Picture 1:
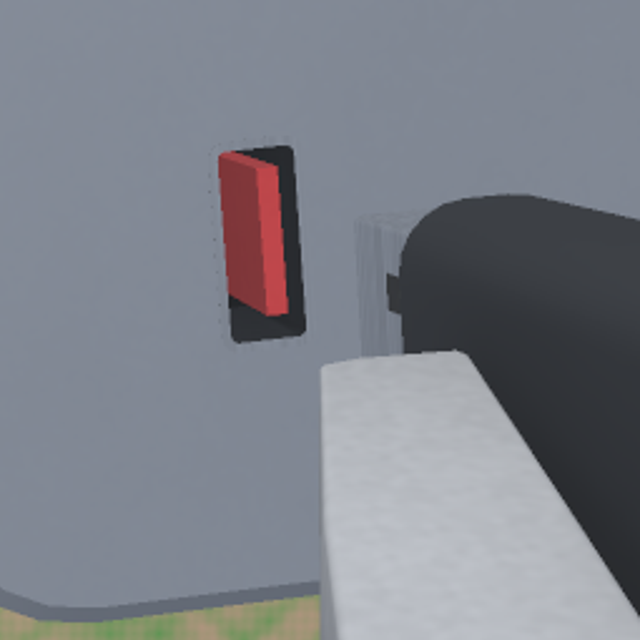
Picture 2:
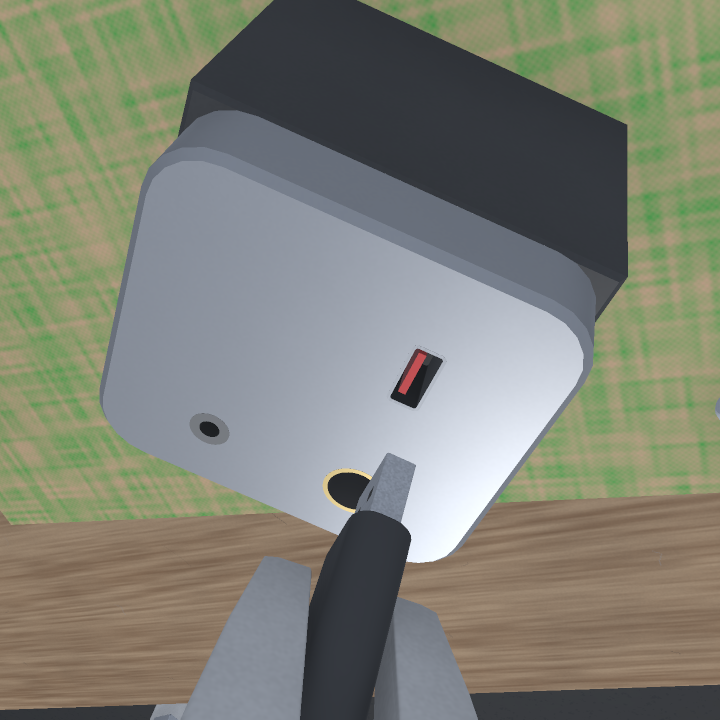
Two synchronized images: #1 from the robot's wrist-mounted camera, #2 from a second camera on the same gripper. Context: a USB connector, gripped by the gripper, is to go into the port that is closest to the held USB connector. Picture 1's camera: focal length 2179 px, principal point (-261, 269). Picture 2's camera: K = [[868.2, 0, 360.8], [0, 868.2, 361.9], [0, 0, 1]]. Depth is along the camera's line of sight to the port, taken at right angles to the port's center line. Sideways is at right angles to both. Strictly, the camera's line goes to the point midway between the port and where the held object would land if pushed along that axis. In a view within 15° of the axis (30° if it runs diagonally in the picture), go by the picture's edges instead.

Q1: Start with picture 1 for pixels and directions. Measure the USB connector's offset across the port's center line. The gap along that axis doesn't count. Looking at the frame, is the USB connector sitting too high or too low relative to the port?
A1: Too low

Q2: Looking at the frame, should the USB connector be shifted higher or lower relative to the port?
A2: Higher

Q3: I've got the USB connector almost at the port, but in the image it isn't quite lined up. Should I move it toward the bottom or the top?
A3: top
